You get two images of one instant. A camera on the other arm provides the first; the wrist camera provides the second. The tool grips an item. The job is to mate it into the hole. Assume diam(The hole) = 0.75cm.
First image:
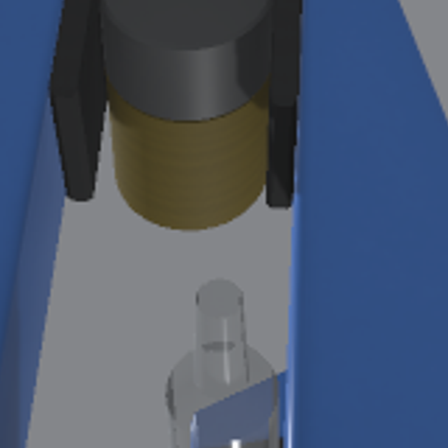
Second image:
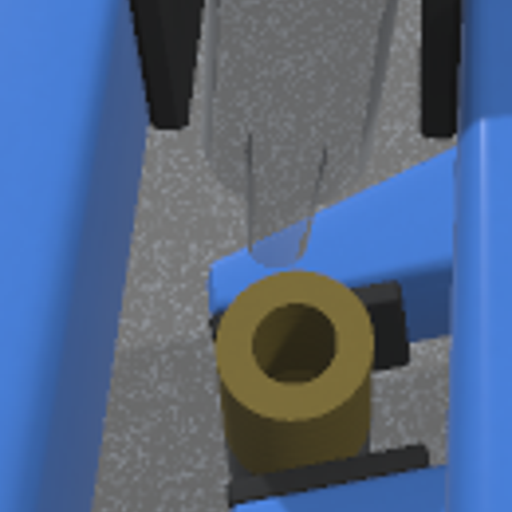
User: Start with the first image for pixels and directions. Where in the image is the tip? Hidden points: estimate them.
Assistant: [219, 298]
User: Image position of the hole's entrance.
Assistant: [192, 165]
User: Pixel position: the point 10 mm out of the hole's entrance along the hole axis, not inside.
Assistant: [193, 228]
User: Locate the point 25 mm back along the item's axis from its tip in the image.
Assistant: [223, 430]
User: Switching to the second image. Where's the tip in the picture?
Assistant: [277, 240]
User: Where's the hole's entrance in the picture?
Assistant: [294, 343]
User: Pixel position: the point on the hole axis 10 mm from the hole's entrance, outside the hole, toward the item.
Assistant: [292, 292]
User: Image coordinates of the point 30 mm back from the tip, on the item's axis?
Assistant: [299, 33]
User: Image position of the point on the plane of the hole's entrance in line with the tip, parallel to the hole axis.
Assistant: [283, 370]
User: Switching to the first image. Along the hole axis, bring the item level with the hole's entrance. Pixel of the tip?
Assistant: [218, 155]
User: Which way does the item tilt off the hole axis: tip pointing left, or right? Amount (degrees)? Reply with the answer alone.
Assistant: Left, 1°
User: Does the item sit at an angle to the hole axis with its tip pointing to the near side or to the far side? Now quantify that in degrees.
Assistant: Far side, 4°
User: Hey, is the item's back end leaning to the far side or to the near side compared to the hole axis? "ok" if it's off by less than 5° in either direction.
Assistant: ok
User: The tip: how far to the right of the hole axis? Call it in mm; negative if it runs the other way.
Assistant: 2
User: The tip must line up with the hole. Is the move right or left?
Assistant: Left
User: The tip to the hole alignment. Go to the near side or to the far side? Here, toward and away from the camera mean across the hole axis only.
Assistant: Near side
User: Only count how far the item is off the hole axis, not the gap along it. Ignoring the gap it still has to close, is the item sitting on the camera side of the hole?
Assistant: No
